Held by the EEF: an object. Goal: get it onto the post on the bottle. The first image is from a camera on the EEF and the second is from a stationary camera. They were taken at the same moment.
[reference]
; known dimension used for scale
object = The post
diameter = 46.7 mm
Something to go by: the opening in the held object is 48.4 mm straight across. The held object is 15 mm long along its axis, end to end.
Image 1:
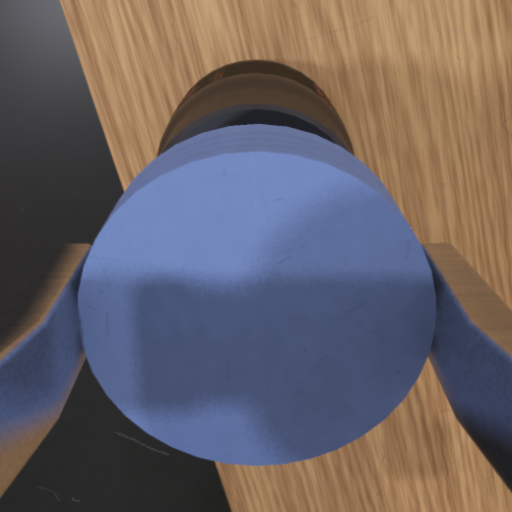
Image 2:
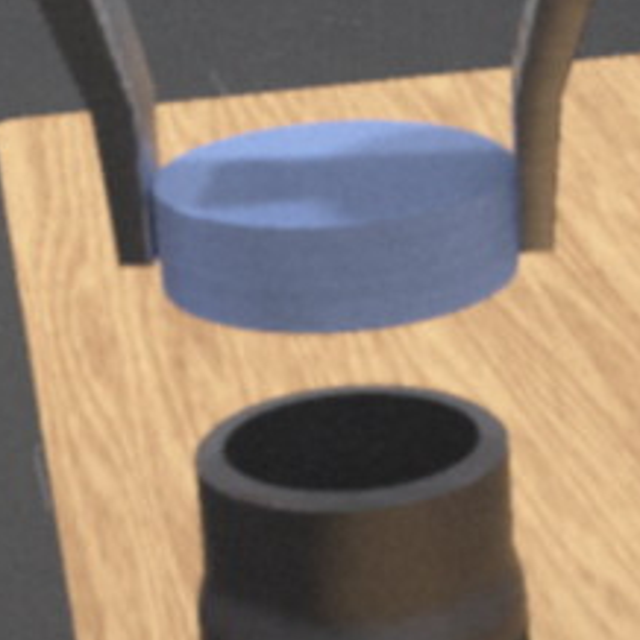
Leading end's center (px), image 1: (256, 273)
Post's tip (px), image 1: (255, 214)
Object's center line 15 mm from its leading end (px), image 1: (256, 321)
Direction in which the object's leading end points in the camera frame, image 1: [0.01, -0.32, 0.95]
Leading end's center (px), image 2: (340, 272)
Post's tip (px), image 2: (351, 440)
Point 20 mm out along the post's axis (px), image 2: (342, 313)
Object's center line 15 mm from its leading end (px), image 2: (333, 173)
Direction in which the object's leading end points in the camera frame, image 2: [0.06, 0.94, 0.33]
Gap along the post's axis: 26.4 mm
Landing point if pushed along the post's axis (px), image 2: (351, 440)
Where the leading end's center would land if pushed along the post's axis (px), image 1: (256, 214)

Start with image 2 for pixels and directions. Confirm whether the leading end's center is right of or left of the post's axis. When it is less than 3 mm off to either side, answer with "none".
none
